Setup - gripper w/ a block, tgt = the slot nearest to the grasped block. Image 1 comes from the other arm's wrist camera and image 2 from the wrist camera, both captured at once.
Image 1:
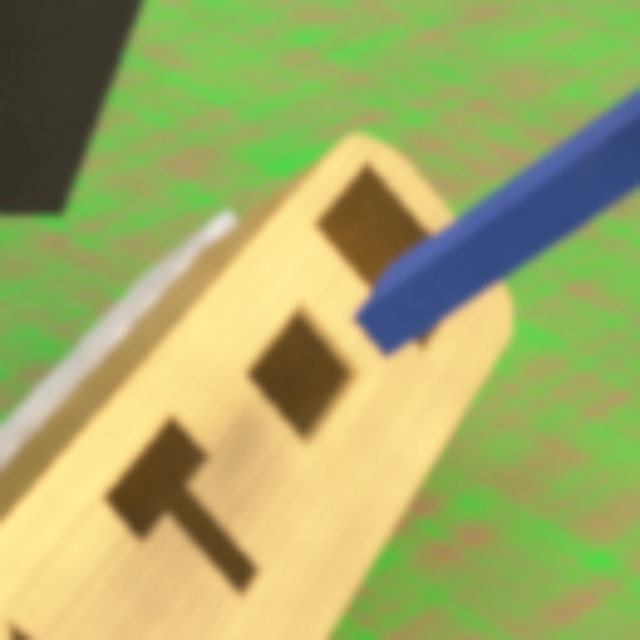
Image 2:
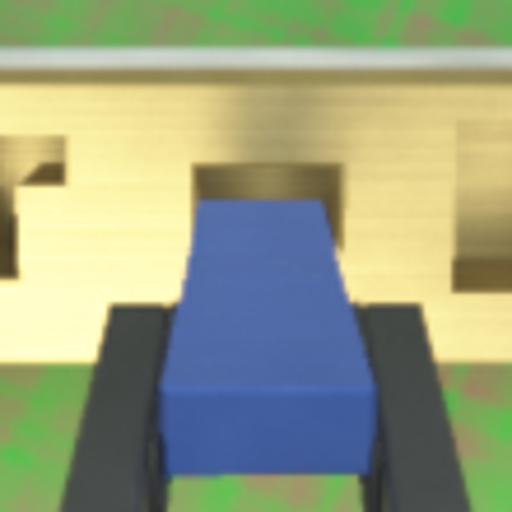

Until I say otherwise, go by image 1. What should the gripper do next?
It's lined up and straight, so guide it straight in.
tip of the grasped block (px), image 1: (386, 312)
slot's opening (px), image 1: (304, 372)
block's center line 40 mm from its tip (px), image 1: (625, 146)
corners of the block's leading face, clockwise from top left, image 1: (387, 266), (422, 306), (384, 360), (348, 319)
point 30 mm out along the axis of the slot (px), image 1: (466, 260)
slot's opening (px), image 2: (268, 208)
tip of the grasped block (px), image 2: (259, 226)
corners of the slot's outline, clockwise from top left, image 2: (196, 168), (339, 168), (338, 247), (197, 247)
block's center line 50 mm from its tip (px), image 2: (263, 325)
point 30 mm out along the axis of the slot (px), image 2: (269, 252)
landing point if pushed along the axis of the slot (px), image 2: (259, 204)
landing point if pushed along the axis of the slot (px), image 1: (299, 373)
